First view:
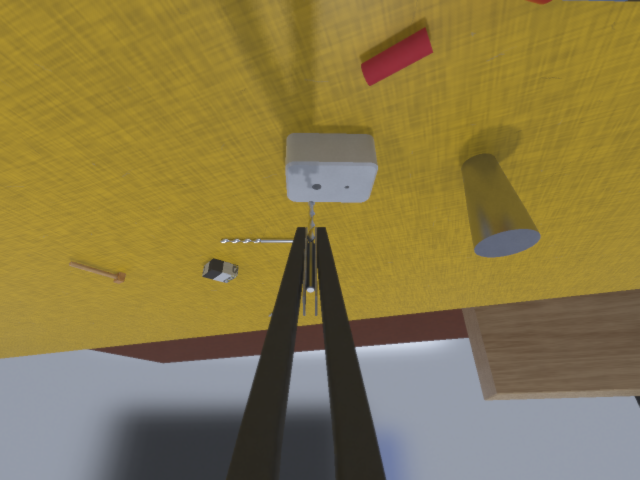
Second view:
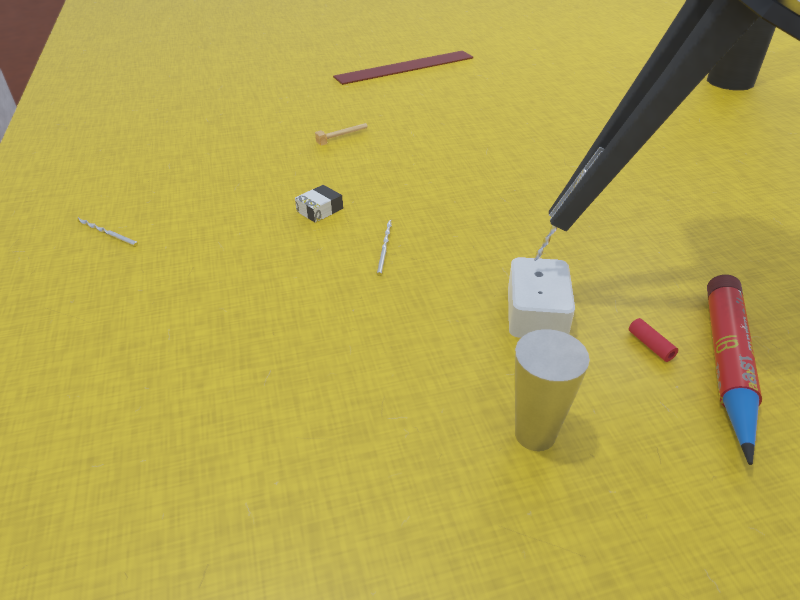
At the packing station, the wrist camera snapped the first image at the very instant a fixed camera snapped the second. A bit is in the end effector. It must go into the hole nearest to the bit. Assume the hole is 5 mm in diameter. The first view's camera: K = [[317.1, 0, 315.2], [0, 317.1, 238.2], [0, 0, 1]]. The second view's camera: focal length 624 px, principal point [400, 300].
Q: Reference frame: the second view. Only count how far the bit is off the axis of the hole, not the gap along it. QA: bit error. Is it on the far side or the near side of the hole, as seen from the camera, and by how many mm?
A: Far side, 2.1 mm

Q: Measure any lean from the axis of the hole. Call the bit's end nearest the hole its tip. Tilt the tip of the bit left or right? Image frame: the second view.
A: Right

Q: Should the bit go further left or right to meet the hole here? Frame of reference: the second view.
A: right

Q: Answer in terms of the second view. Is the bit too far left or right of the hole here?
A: left
